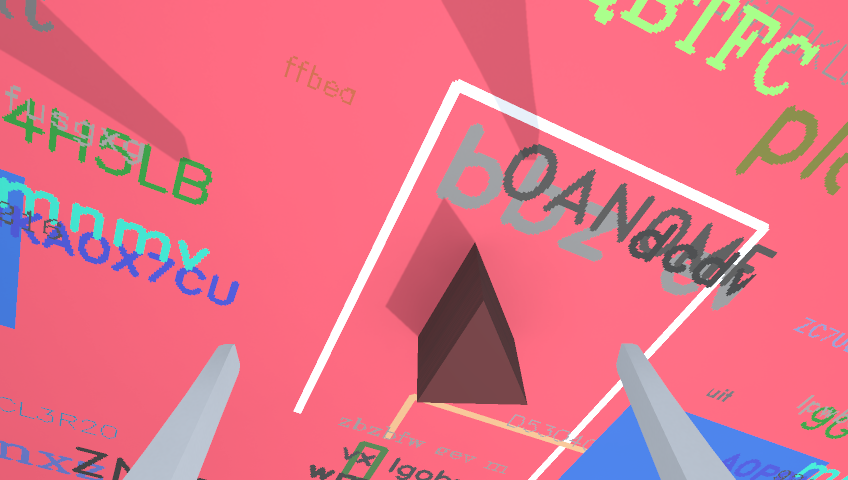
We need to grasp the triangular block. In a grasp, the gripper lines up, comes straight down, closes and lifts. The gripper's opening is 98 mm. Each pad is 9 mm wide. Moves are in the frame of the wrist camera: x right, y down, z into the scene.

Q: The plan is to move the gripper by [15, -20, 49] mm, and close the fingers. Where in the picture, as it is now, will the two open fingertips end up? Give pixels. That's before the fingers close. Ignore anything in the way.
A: [330, 267] and [611, 267]

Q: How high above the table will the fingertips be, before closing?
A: 6 mm

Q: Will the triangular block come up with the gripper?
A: Yes
